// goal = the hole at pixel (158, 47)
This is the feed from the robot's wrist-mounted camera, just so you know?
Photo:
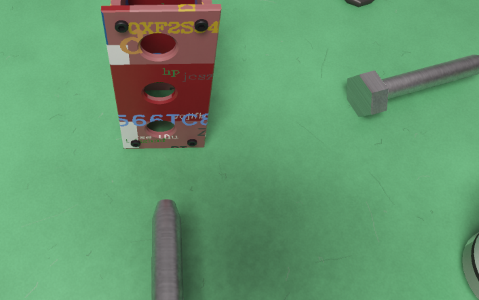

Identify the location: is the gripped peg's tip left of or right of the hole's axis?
Right

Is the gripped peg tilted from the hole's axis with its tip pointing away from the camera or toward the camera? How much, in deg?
0°

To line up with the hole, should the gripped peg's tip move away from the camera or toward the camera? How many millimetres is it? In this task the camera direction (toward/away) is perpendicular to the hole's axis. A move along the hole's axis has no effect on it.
33.2 mm toward

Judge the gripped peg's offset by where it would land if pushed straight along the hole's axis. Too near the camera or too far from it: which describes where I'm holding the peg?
Too far from it.
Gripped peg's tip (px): [166, 202]
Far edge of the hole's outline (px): [158, 59]
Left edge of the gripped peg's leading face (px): [157, 203]
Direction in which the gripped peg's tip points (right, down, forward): [-0.02, -0.82, 0.57]
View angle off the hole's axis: 47°
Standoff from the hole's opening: 37.5 mm
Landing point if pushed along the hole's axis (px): [164, 108]
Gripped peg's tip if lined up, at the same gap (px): [158, 152]
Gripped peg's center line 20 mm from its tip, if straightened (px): [167, 264]
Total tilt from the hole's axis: 0°
